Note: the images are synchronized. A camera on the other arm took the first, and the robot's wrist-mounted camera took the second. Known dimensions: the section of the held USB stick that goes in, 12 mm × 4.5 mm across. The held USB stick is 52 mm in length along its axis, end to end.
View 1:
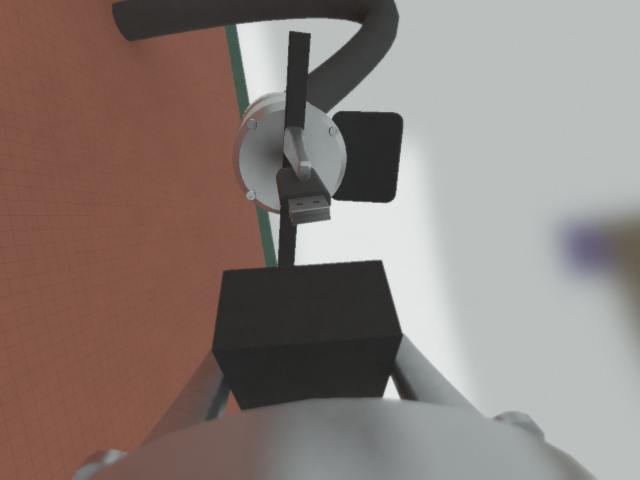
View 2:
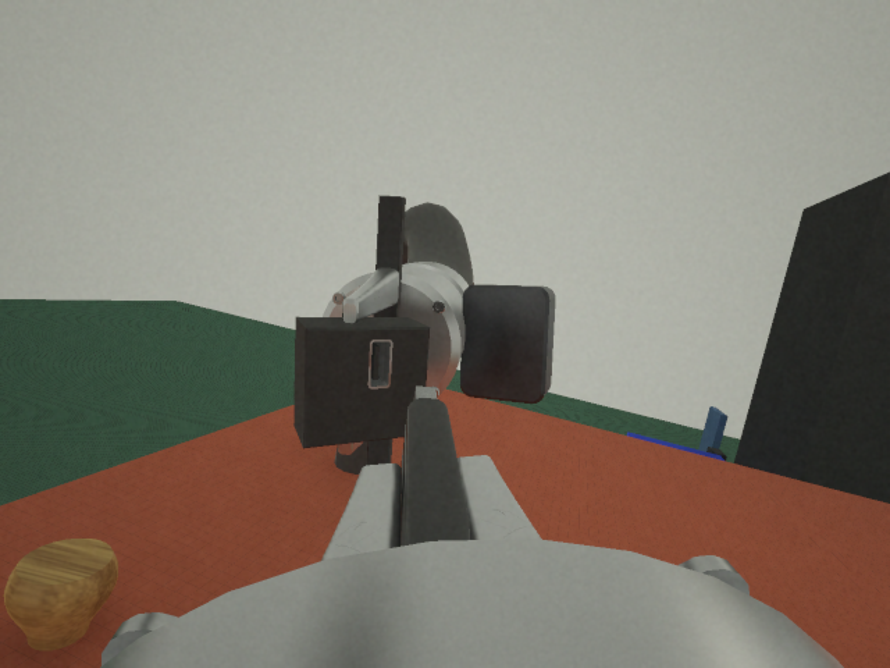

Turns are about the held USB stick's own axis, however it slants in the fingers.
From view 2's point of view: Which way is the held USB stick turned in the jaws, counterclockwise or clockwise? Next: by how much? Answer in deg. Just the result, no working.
Clockwise, 10.4°

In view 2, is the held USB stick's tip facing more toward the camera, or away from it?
Away
